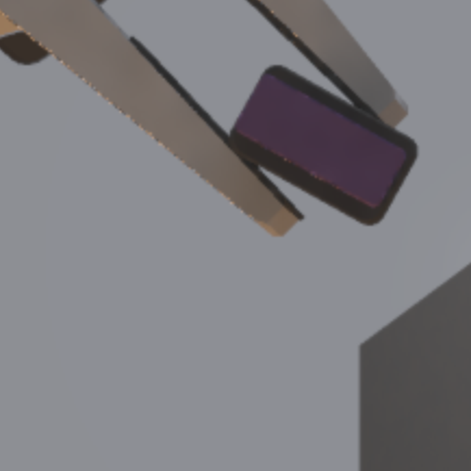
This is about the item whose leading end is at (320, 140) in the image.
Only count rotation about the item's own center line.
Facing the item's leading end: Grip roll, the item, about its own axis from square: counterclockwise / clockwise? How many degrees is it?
Counterclockwise, 17°
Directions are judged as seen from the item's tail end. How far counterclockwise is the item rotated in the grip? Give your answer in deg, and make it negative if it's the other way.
-17
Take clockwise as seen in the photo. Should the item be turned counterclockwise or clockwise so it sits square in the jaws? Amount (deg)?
Clockwise, 17°
